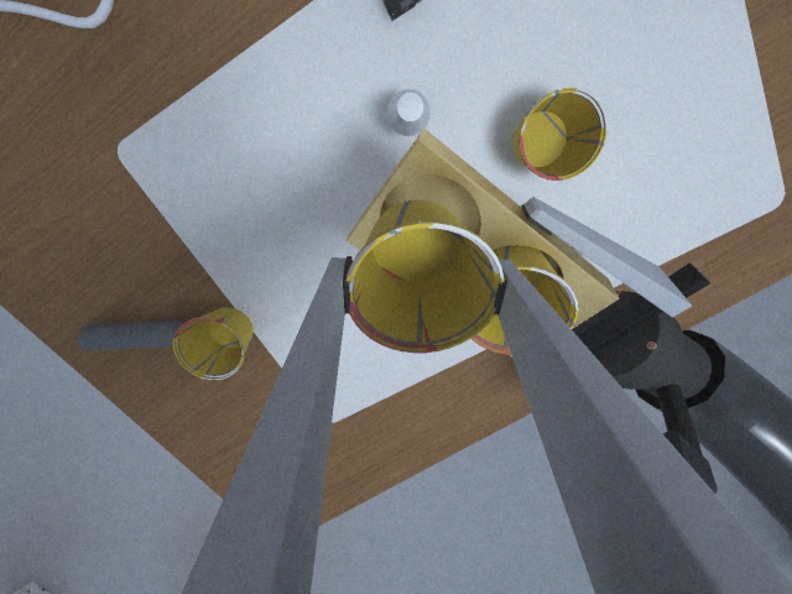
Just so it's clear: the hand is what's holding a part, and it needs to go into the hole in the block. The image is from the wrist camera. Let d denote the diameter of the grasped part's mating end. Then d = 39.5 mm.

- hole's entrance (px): (428, 225)
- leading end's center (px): (416, 243)
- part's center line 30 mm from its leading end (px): (422, 283)
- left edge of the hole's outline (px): (380, 212)
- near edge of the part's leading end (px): (426, 200)
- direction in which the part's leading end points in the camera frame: [-0.02, -0.56, 0.82]
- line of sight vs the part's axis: 28.1 deg
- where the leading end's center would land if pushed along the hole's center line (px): (423, 217)

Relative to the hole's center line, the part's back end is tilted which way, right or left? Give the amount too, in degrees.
right, 11.6 deg

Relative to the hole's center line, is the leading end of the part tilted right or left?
left

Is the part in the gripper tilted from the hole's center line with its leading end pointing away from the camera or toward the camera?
away

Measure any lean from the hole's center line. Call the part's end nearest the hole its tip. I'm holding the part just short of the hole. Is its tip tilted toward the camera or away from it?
Away from the camera.

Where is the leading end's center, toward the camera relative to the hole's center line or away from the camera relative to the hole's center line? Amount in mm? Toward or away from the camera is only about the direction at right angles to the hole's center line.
toward, 3 mm

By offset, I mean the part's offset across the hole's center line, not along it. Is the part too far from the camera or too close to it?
Too close to the camera, by 3 mm.
